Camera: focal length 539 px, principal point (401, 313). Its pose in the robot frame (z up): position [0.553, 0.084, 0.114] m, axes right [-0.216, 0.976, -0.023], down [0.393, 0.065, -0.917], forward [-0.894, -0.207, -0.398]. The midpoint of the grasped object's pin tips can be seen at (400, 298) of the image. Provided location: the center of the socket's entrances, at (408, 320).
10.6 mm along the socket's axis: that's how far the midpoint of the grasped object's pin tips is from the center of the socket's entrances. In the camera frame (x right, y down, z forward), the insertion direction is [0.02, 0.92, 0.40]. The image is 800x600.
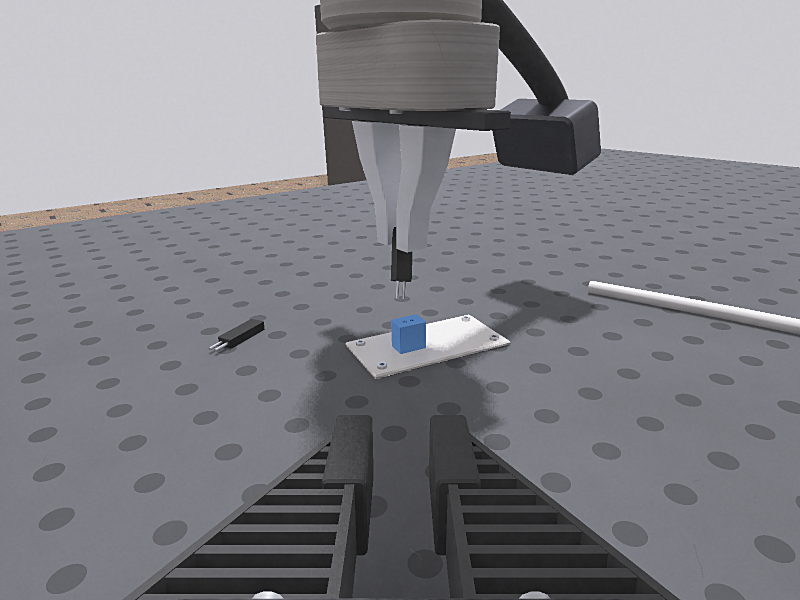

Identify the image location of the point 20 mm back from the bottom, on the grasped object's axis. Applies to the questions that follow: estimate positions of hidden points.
(402, 253)
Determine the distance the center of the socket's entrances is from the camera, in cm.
24.0 cm
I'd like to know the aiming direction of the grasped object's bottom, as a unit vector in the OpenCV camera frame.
[-0.04, 1.00, -0.01]
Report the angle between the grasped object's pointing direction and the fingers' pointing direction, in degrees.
24°
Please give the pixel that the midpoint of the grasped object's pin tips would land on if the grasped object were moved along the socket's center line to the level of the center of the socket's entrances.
(401, 320)
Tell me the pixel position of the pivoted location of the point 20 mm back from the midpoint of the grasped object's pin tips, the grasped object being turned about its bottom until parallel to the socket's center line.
(399, 254)
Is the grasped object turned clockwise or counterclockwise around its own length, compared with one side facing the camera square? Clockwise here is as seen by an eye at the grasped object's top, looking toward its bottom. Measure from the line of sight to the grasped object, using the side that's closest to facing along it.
counterclockwise
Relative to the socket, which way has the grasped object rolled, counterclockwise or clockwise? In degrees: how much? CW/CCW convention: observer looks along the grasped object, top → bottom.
Hard to tell from this view: somewhere between 2° counterclockwise and 44° counterclockwise. A closer look or another angle would help.
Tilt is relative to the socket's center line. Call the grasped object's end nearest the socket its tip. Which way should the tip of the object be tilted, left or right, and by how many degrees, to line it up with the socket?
Right, 3 degrees
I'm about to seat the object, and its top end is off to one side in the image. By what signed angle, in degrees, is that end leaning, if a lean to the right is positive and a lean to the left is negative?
3°
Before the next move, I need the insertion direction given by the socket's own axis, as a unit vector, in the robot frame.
[0.00, 0.00, -1.00]
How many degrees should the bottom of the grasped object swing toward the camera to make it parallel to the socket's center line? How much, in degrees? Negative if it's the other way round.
-24
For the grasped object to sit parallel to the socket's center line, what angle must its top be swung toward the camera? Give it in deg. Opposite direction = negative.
24
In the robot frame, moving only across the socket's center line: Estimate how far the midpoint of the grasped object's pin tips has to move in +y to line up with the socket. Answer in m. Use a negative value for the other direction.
0.0032
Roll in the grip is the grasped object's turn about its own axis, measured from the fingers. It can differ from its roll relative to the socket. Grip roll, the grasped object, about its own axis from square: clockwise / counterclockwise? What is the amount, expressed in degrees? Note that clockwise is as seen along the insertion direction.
Hard to tell from this view: probably between 23° clockwise and 18° counterclockwise. I'd look again from closer, or from another side.
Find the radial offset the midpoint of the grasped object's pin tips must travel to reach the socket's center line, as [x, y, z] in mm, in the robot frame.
[-0.6, 3.2, 0.0]
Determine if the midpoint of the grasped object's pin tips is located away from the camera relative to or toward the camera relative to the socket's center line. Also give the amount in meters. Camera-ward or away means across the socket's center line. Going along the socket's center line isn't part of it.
away, 0.0002 m
